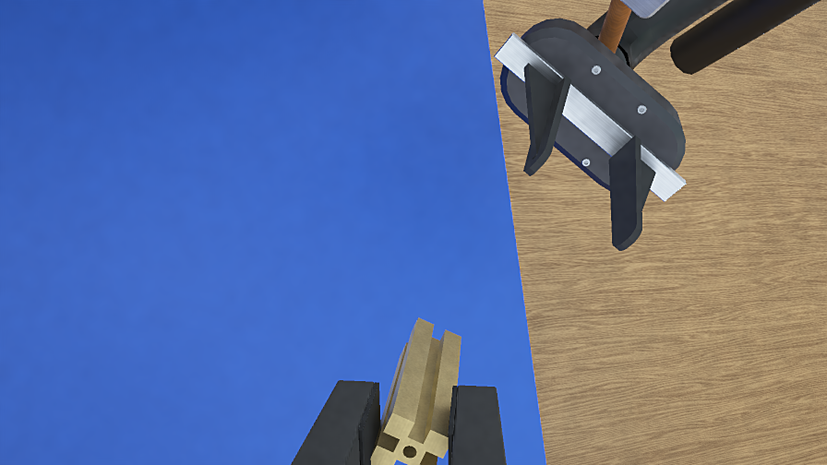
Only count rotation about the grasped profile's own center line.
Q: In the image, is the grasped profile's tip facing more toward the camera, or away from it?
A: away
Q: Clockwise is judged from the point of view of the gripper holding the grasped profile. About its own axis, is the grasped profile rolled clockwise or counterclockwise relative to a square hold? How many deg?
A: clockwise, 24 degrees
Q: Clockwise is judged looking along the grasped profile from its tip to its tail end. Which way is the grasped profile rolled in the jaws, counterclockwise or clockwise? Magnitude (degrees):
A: counterclockwise, 24 degrees
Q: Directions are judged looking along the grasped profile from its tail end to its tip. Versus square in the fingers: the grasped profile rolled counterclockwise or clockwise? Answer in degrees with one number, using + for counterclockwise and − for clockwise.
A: -24
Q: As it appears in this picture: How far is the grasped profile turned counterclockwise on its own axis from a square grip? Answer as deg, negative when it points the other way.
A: -24
